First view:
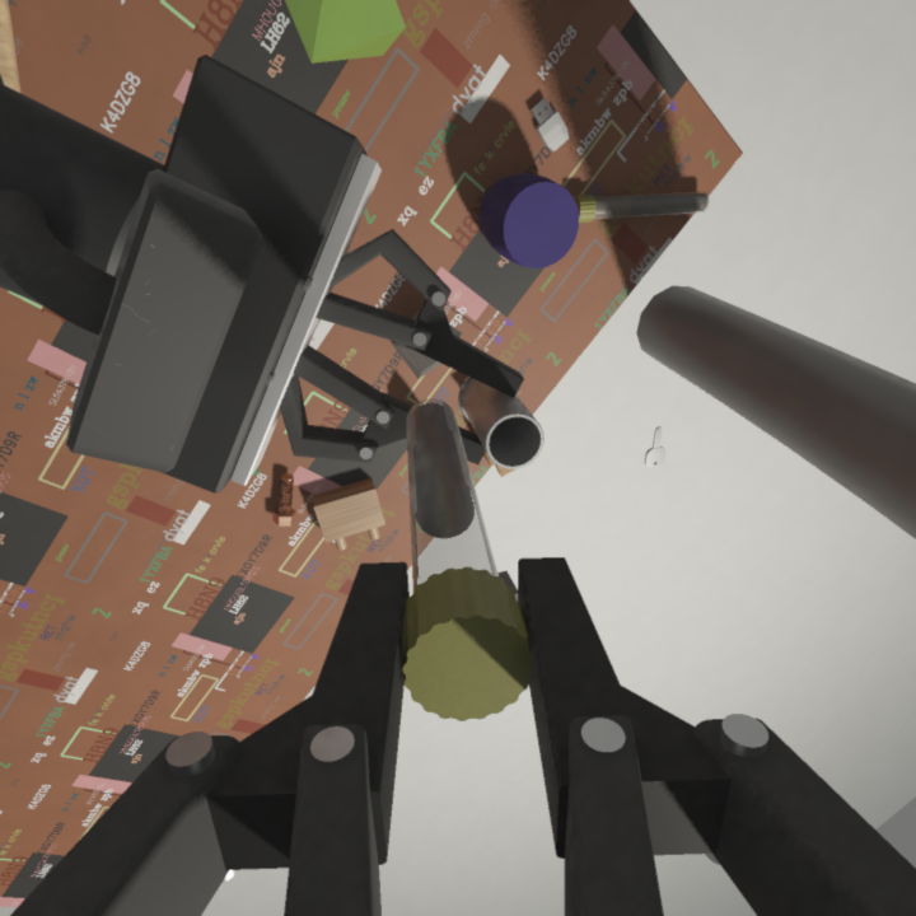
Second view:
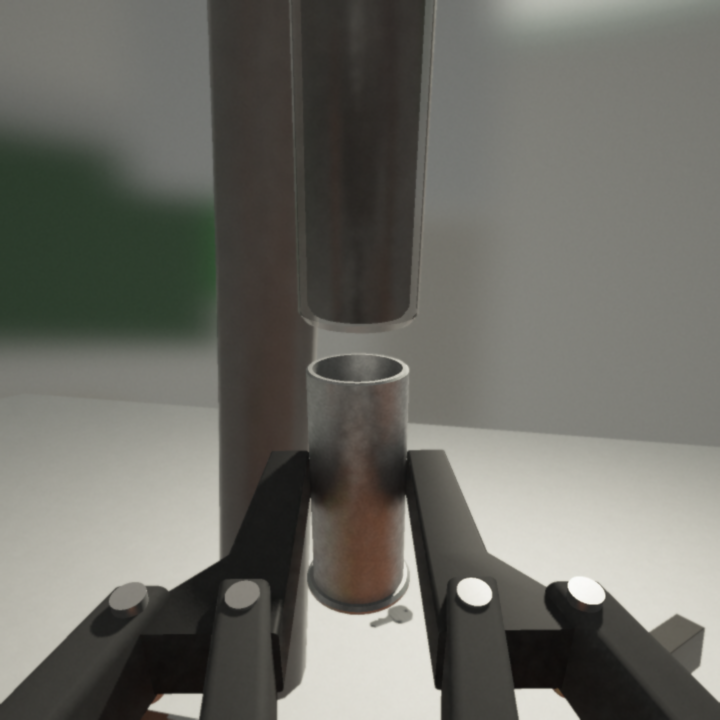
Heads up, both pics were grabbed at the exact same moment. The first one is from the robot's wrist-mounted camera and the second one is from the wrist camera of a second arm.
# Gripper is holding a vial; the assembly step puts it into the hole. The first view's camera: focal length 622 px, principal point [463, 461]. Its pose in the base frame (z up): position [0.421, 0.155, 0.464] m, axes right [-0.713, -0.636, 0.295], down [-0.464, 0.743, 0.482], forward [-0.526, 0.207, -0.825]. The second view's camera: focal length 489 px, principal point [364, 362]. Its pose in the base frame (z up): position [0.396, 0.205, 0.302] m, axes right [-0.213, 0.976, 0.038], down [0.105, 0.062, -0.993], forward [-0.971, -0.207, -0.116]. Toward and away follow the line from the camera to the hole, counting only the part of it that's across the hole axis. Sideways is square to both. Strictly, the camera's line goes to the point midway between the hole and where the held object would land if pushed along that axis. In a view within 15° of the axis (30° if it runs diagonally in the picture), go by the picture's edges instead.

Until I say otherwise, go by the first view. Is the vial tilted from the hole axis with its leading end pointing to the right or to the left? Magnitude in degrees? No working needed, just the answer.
3° right
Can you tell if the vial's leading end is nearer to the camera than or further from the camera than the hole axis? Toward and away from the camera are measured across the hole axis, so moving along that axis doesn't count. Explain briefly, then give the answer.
The first view: leading end at [431, 421], hole at [515, 442]
The second view: leading end at [358, 317], hole at [357, 366]
Let g be the gap along the axis, d the offset away from the first view's camera, and s the offset to the right in the first view
s ≈ -20.9 mm
In the first view it looks -19.0 mm out along the axis: 0.43 g + 0.9 d + 0.1 s = -19.0
In the second view it looks 6.2 mm out along the axis: 0.95 g + 0.24 d + 0.18 s = 6.2
Solving: g = 17.3 mm, d = -27.1 mm
Final answer: Nearer
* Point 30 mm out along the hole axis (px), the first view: [538, 478]
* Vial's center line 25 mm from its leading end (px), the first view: [435, 452]
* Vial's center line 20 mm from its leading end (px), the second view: [360, 143]
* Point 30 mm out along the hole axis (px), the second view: [356, 212]
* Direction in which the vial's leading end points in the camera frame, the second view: [-0.02, 0.94, 0.35]
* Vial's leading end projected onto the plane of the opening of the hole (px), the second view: [358, 441]
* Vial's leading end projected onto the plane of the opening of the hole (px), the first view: [425, 403]
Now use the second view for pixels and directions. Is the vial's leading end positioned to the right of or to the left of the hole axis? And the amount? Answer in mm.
0.1 mm right
